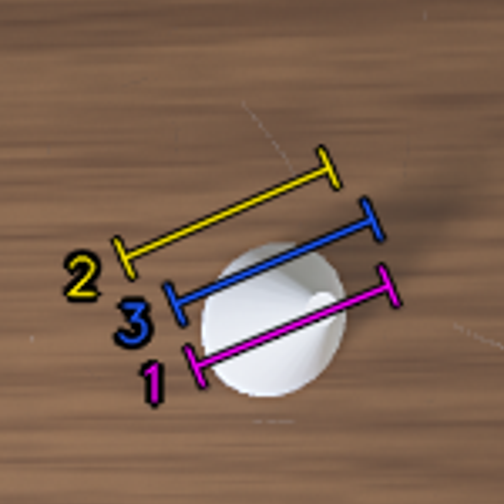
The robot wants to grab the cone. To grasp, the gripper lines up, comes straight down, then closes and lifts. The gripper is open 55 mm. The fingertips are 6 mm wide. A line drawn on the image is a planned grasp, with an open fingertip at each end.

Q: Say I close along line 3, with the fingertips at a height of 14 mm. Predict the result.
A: It slips out as the fingers close.
